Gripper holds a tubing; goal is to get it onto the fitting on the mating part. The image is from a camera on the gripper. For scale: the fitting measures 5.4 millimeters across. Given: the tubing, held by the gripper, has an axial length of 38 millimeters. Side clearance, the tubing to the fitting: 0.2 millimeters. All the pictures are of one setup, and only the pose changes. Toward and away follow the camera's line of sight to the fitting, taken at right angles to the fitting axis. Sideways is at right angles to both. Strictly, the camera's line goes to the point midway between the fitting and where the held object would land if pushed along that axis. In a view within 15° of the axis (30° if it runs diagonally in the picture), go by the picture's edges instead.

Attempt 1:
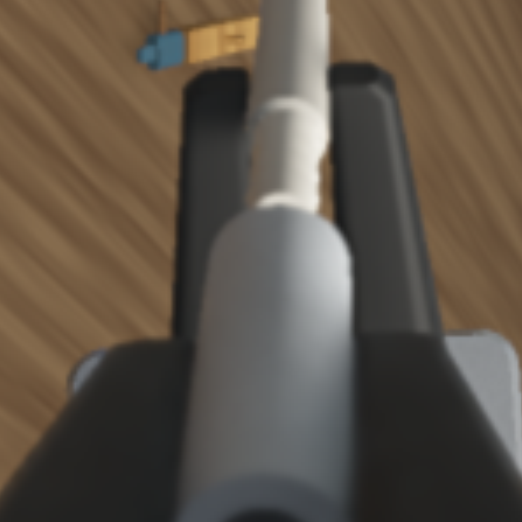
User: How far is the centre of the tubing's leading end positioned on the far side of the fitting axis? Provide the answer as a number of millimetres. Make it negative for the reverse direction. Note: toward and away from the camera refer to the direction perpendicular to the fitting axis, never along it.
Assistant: 0
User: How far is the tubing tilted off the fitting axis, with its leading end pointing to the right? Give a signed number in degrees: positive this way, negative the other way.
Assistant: 0
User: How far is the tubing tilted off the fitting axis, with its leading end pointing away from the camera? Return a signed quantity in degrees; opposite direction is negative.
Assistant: 0
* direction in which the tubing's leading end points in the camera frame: [0.00, -0.46, 0.89]

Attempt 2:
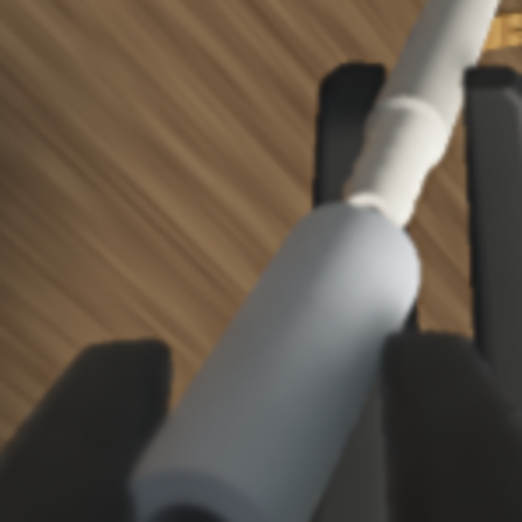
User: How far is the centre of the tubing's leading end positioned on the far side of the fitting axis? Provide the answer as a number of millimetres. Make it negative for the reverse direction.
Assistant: 0
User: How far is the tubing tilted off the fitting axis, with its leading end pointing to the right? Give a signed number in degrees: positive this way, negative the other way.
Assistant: 3
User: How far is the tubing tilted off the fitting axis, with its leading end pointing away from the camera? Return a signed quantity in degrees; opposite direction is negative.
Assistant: -1
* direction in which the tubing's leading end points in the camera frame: [0.24, -0.46, 0.86]

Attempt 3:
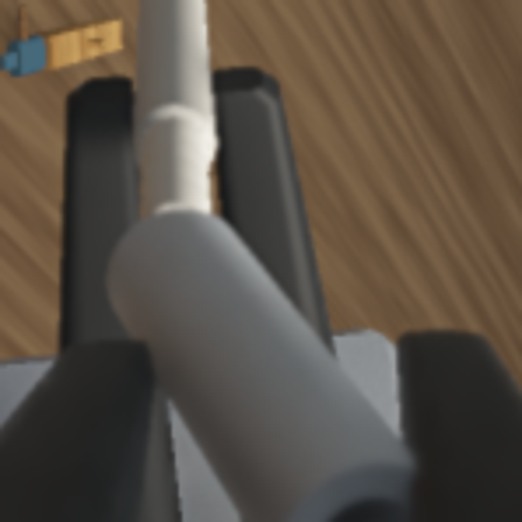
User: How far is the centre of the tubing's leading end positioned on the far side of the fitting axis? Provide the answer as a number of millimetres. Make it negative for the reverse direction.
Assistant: 0
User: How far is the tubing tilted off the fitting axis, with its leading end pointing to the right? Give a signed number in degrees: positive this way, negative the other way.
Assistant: -15
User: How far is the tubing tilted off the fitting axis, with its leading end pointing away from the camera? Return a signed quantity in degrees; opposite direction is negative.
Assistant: 0
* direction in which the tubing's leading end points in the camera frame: [-0.33, -0.44, 0.83]

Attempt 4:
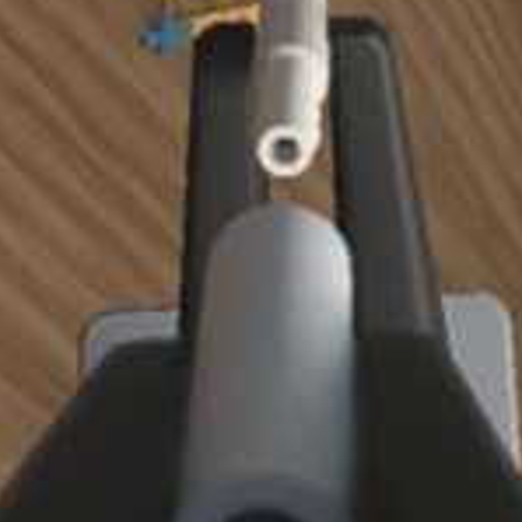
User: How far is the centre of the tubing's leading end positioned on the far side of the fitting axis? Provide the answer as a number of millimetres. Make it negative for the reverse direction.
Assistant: 0
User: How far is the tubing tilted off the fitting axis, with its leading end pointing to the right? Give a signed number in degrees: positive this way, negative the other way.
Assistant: 0
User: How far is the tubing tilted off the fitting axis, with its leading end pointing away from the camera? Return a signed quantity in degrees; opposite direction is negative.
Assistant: 0
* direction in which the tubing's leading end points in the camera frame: [0.00, -0.46, 0.89]

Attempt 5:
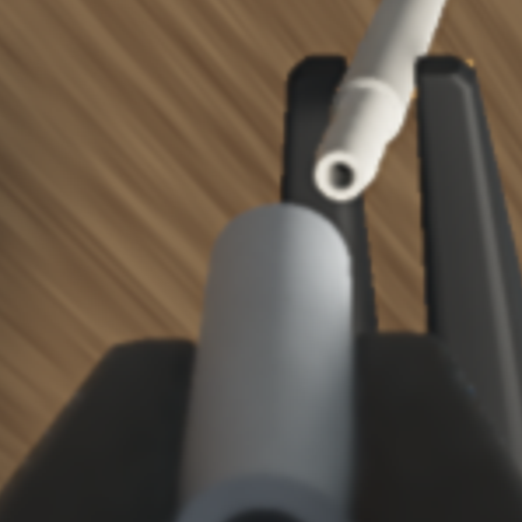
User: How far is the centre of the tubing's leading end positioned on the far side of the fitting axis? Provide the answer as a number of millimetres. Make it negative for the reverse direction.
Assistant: -3
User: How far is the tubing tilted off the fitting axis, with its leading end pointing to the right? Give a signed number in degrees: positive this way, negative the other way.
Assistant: -8
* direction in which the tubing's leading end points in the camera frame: [0.00, -0.46, 0.89]

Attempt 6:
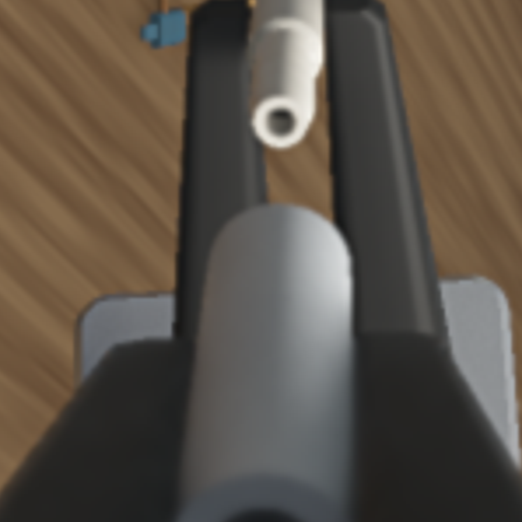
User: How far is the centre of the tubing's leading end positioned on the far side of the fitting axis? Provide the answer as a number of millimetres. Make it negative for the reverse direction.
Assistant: 2
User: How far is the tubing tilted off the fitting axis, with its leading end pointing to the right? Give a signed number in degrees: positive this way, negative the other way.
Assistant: 0
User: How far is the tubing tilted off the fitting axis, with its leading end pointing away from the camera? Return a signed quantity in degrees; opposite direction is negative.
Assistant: 0
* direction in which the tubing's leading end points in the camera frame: [0.00, -0.46, 0.89]

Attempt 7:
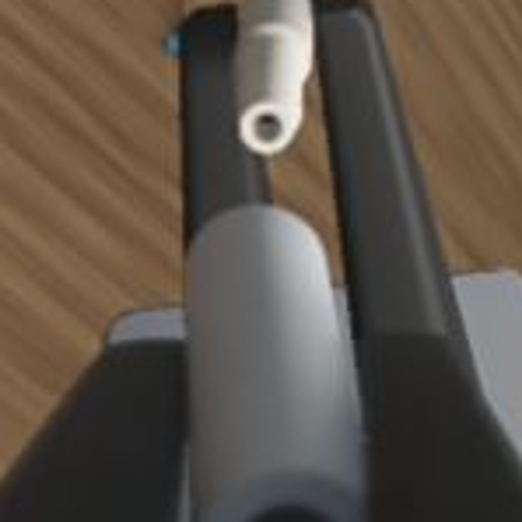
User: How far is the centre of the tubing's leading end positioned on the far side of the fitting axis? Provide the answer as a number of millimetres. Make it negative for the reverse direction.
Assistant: 2
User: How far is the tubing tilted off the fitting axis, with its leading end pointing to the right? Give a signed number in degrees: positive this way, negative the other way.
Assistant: -4
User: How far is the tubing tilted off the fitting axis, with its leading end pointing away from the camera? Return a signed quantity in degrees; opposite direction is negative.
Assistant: 1
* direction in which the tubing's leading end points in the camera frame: [-0.07, -0.45, 0.89]
